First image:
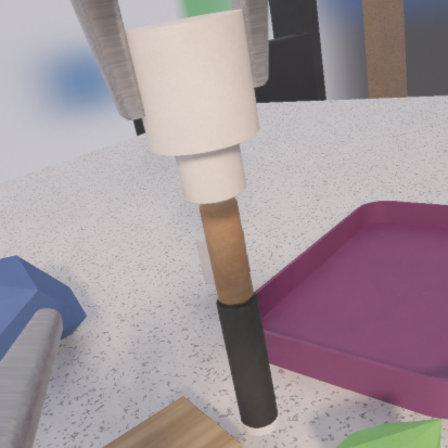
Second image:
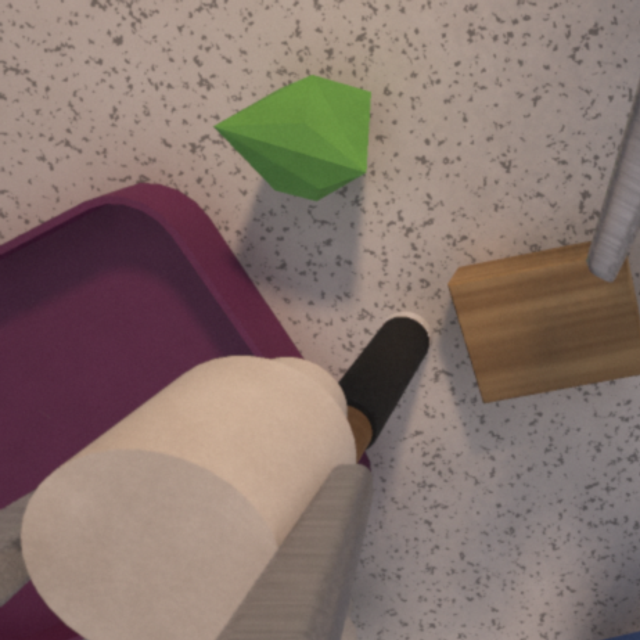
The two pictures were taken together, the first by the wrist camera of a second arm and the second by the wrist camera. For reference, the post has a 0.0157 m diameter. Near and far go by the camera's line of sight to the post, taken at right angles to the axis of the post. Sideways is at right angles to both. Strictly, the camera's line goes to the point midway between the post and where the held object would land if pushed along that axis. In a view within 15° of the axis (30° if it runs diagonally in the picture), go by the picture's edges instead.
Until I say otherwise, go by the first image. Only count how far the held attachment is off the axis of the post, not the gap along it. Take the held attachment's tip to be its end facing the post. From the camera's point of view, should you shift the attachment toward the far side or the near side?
The far side

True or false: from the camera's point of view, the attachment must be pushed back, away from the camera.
True

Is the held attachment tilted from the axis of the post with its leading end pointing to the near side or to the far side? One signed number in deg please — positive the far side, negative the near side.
+3

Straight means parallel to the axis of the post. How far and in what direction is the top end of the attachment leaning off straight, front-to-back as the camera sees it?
3° toward the camera
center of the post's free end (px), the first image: (217, 199)
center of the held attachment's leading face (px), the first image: (215, 191)
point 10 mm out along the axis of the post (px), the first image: (212, 175)
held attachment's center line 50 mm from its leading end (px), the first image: (182, 22)
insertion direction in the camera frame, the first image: [0.17, 0.91, 0.38]
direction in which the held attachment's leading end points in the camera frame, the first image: [0.17, 0.89, 0.42]
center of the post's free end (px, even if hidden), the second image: (280, 522)
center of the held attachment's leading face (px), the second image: (294, 405)
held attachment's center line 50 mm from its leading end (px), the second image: (155, 561)
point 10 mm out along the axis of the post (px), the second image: (262, 549)
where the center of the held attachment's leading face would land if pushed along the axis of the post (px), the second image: (323, 371)
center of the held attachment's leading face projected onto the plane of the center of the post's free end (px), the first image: (224, 237)

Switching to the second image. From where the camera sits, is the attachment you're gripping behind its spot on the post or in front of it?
In front

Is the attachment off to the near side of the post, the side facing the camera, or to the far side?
near
